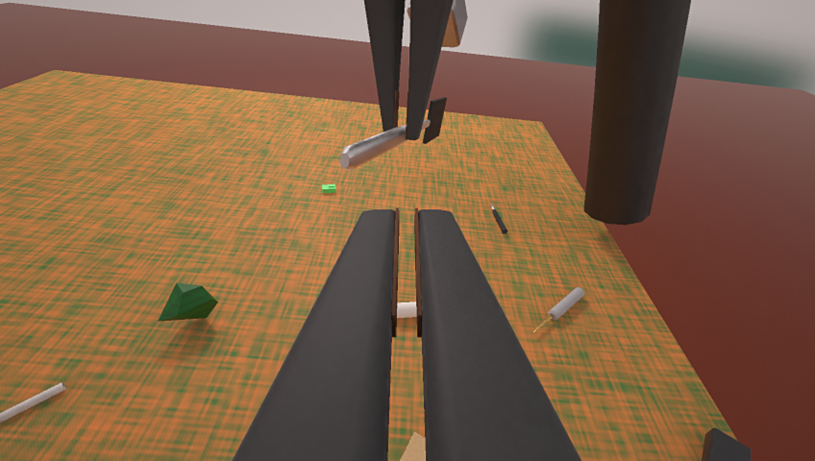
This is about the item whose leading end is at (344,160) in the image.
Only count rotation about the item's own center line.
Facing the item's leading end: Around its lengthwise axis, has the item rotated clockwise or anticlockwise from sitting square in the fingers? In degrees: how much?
8° clockwise

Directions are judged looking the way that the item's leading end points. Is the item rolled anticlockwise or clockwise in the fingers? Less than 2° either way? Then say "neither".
anticlockwise
